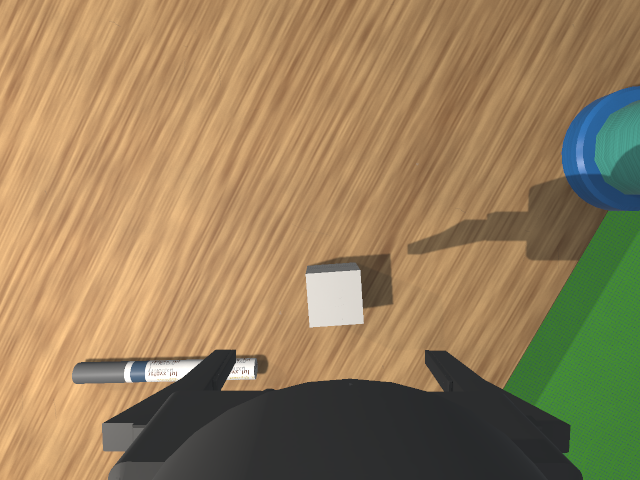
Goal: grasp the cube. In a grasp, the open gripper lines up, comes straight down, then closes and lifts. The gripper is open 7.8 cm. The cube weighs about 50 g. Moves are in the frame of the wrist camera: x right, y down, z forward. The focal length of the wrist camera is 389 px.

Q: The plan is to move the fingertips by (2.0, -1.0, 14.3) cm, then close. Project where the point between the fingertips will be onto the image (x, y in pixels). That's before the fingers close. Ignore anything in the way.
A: (350, 288)

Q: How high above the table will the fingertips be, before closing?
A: 0.6 cm

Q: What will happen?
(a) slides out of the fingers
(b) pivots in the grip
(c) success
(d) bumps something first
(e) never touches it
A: c
